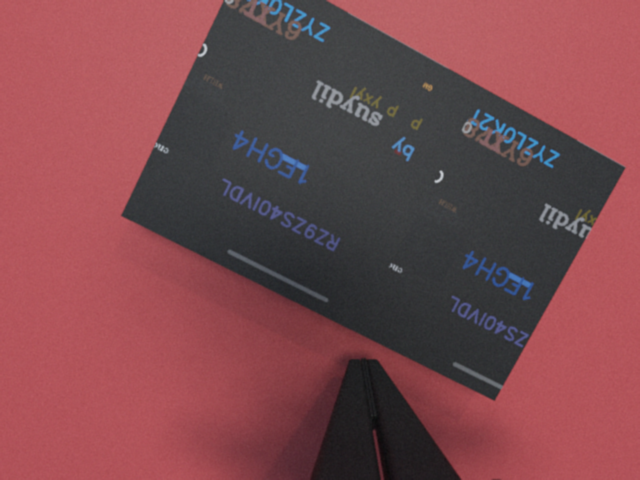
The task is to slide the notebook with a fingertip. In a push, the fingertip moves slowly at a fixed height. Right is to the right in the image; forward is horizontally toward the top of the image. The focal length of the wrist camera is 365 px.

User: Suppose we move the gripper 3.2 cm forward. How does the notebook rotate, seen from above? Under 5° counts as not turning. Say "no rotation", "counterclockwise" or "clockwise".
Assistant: no rotation

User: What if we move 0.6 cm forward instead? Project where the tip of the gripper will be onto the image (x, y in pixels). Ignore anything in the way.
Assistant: (362, 346)
